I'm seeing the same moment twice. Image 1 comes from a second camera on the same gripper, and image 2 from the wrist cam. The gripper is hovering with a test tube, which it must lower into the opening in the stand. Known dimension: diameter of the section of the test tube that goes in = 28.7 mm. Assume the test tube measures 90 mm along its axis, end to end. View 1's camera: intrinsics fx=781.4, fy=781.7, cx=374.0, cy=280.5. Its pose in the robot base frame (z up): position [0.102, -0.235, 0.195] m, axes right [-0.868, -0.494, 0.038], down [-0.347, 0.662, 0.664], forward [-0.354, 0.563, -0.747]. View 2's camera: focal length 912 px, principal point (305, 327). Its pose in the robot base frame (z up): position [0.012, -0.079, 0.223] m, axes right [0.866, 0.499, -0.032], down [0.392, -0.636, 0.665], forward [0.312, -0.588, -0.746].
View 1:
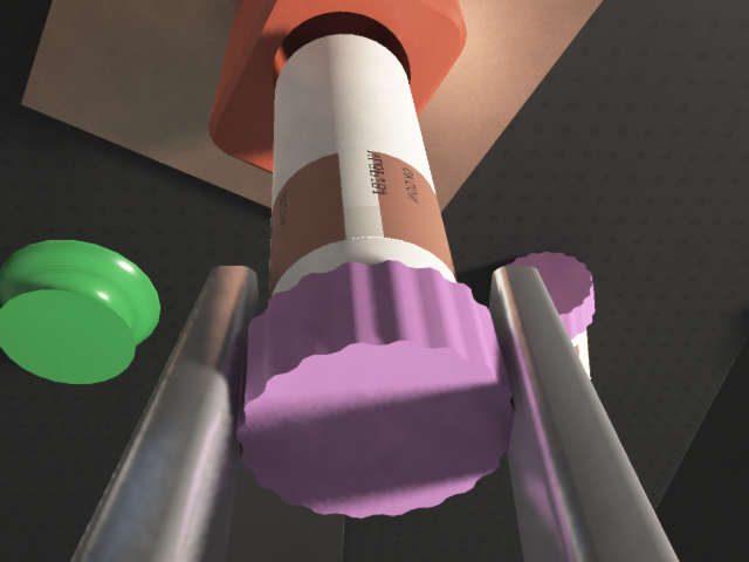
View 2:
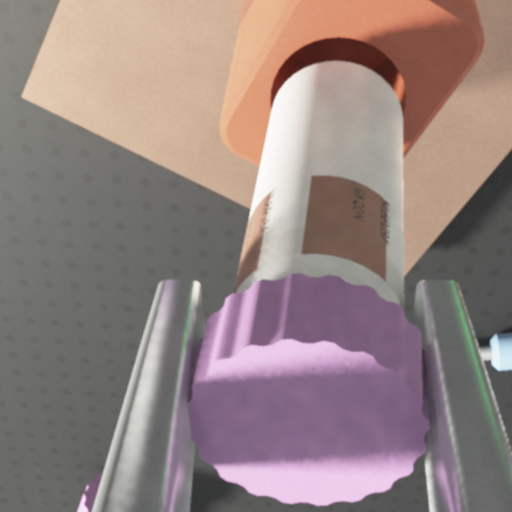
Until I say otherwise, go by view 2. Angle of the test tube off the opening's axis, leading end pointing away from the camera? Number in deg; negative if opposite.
-0.3
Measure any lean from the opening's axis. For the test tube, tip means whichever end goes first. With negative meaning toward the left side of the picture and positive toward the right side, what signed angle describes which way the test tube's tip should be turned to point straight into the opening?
-2.5°
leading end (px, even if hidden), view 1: (342, 96)
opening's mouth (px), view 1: (341, 78)
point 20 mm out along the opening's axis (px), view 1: (342, 125)
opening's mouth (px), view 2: (337, 101)
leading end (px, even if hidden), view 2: (337, 120)
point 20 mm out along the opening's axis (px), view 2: (337, 147)
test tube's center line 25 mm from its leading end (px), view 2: (330, 183)
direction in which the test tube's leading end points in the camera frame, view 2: [0.08, -0.67, 0.74]
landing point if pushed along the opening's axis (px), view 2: (337, 102)
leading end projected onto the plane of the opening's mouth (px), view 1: (342, 78)
